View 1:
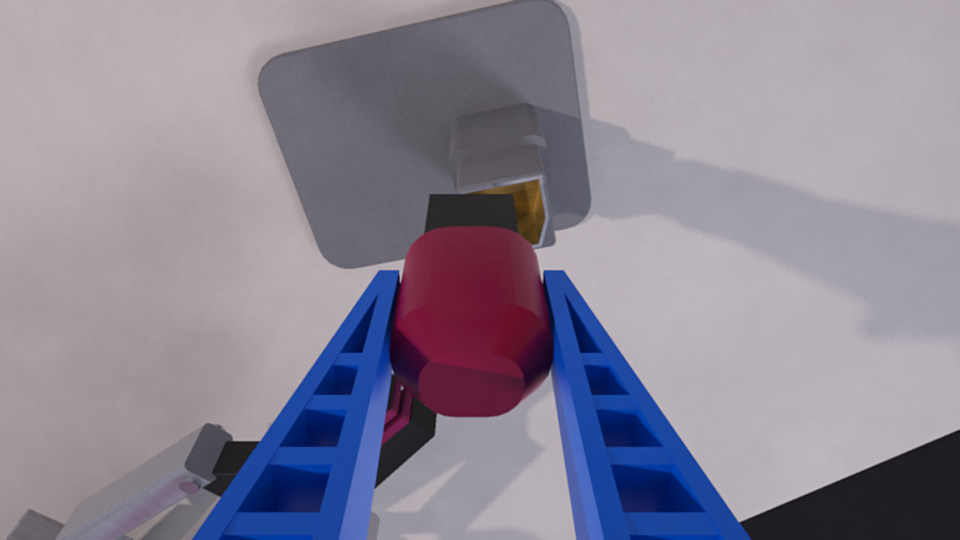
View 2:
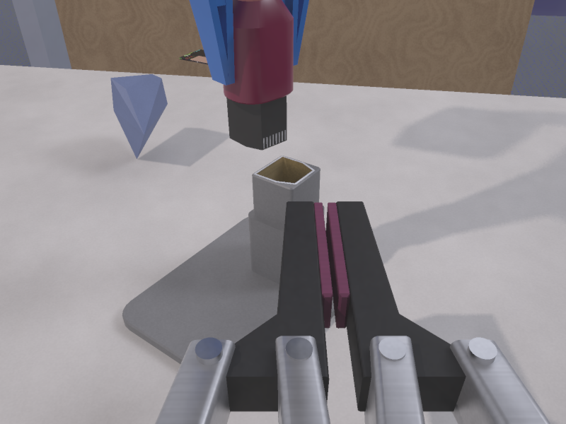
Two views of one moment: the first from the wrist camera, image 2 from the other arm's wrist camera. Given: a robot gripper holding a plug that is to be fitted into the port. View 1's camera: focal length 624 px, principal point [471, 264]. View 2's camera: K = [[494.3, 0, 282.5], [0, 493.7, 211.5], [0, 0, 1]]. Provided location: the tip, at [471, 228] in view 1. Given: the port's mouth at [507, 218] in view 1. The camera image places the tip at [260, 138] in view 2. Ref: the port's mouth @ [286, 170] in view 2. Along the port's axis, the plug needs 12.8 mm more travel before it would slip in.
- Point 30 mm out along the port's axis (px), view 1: [516, 300]
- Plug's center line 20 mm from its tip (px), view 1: [471, 287]
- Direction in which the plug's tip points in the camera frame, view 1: [0.00, -0.50, 0.86]
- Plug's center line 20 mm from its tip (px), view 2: [258, 77]
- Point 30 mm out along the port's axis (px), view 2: [286, 84]
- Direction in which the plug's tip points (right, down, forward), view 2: [0.01, 0.83, 0.56]
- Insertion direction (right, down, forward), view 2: [0.01, 0.83, 0.56]
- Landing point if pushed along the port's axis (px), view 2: [262, 173]
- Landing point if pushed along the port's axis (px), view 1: [471, 199]

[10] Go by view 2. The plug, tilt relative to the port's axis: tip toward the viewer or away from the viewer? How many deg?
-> 0.0 deg

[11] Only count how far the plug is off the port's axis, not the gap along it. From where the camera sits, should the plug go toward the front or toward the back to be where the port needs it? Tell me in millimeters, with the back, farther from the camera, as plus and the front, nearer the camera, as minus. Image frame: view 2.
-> +2 mm

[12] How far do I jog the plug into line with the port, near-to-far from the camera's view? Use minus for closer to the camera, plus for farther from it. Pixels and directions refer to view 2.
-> +2 mm

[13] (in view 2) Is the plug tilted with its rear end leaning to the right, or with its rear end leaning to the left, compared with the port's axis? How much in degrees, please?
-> 0.0 deg

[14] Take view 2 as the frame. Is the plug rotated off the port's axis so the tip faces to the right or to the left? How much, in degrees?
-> 0.0 deg

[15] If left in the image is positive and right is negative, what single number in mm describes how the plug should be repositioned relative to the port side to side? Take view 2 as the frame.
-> -8 mm

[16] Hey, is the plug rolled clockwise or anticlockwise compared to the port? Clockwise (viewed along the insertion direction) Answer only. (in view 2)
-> Clockwise

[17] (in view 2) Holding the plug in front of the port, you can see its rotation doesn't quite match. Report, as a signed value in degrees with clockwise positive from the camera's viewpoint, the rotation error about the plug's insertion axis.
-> +12.0 degrees
